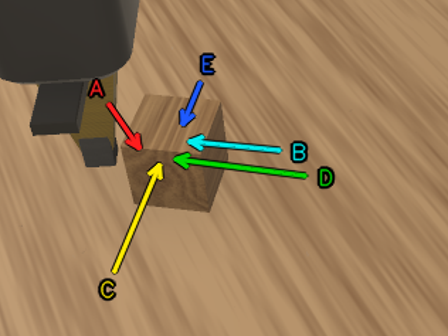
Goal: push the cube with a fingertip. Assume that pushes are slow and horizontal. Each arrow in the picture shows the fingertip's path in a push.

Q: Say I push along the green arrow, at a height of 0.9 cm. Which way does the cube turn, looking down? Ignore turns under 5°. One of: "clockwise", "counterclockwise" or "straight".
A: counterclockwise
